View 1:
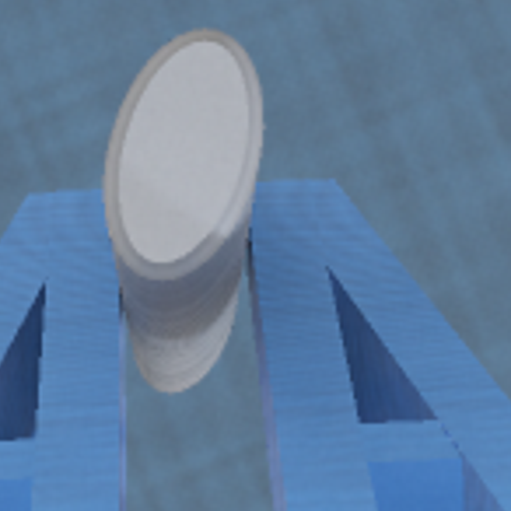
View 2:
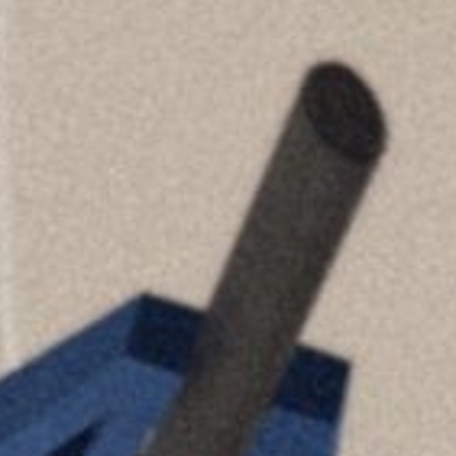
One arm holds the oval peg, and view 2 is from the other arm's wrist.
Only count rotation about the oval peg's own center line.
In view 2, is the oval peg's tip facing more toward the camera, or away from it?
toward
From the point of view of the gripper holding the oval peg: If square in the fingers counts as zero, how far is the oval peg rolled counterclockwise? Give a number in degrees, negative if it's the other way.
-18
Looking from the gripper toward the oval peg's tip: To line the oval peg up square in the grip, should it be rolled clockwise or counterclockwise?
counterclockwise
